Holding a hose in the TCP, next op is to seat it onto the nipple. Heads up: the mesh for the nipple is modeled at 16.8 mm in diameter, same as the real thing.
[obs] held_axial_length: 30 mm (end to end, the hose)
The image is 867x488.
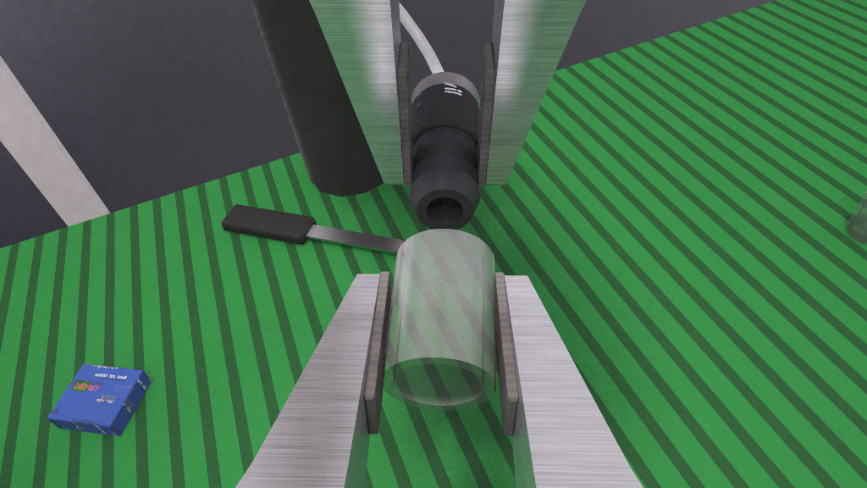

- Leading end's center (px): [445, 260]
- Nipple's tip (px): [444, 211]
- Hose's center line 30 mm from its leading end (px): [438, 384]
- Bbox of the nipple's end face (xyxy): [416, 189, 473, 231]
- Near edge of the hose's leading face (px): [445, 227]
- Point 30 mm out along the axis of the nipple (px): [444, 314]
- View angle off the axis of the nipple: 41.6°
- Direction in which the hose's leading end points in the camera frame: [0.06, -0.76, 0.64]
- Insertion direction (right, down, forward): [0.02, -0.70, 0.71]
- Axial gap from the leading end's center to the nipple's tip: 11.1 mm
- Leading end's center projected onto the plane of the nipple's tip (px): [445, 226]
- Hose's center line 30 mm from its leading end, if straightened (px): [445, 377]
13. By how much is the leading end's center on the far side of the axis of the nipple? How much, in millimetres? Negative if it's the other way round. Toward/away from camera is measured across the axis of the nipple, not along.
+4.8
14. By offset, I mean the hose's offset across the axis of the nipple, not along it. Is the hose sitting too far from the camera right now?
Yes
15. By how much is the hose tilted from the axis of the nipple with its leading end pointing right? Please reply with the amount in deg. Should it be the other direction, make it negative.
+2.4
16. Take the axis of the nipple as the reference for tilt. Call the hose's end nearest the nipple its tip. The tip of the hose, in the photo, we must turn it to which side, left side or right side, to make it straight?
left
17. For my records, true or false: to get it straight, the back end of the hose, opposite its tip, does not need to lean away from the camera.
True
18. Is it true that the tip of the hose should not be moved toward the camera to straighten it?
Yes
